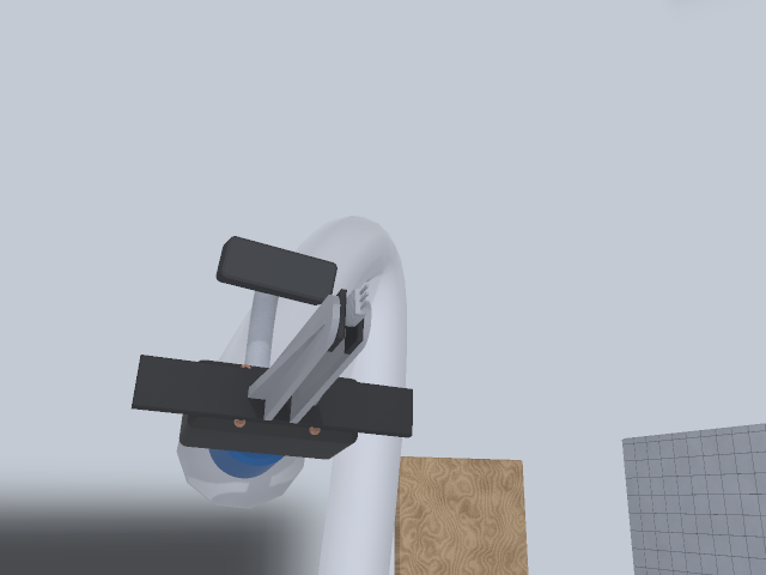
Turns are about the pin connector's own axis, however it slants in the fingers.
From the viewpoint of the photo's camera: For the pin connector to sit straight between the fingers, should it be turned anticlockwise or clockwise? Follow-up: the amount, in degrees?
5° clockwise
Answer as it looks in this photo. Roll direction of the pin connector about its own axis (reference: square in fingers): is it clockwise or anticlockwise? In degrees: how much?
5° anticlockwise
